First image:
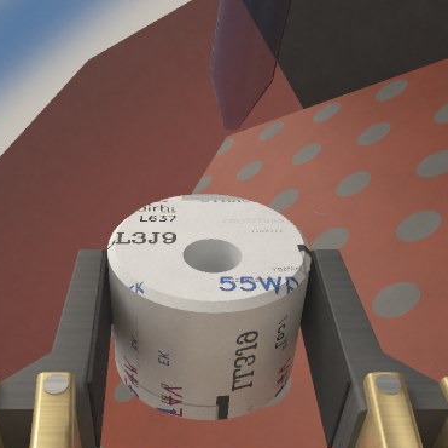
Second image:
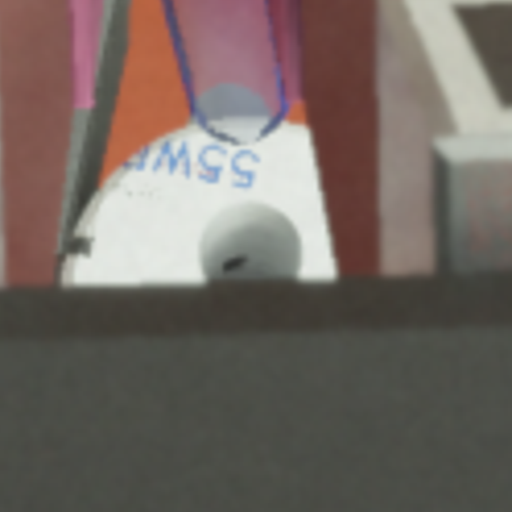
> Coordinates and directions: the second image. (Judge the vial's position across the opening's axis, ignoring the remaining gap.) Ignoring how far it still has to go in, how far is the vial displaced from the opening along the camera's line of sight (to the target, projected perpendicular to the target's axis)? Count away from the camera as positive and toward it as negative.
+5.0 mm
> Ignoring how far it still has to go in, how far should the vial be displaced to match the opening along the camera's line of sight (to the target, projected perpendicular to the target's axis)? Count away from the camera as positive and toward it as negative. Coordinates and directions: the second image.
-5.0 mm
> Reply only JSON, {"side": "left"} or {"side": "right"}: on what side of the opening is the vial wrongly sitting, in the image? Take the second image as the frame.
{"side": "left"}
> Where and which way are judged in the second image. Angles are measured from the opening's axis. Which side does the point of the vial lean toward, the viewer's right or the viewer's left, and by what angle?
The viewer's right, 6°
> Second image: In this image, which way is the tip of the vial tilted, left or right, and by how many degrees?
Right, 6 degrees
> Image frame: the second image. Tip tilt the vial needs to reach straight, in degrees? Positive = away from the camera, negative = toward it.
+5°
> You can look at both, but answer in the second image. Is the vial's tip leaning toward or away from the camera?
It's leaning toward the camera.
